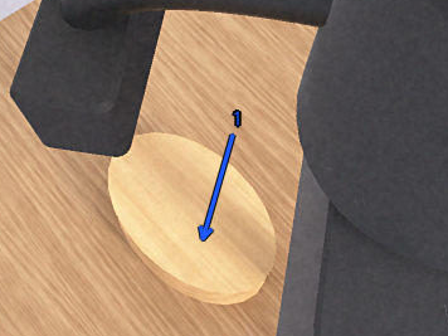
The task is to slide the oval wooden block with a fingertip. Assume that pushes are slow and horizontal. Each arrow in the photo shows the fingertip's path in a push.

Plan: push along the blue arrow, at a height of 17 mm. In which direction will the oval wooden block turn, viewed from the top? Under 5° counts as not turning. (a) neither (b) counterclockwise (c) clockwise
c

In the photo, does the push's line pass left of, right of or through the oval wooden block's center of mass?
Right of it

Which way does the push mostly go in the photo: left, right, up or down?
down

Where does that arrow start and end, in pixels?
From (232, 135) to (203, 238)
